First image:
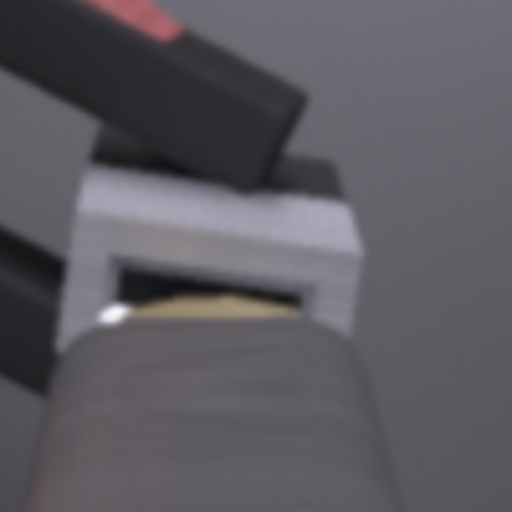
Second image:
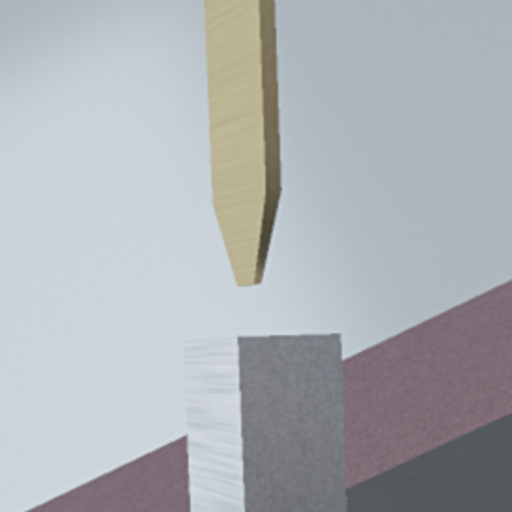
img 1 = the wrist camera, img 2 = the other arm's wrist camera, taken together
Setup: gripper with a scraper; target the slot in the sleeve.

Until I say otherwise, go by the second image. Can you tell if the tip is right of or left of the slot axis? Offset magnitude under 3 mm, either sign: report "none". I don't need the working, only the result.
none
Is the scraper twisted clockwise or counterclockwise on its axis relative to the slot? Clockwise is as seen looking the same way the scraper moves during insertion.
Counterclockwise
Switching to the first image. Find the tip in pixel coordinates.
(208, 304)
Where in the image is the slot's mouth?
(208, 302)
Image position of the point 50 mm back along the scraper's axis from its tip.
(210, 459)
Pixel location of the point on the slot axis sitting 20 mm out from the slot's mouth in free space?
(209, 354)
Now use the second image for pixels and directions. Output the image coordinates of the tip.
(249, 285)
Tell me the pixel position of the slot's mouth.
(257, 337)
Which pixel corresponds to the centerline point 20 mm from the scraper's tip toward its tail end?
(240, 63)
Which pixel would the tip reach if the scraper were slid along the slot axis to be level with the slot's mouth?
(251, 337)
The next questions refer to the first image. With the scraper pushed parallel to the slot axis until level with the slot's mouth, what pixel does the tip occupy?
(208, 292)
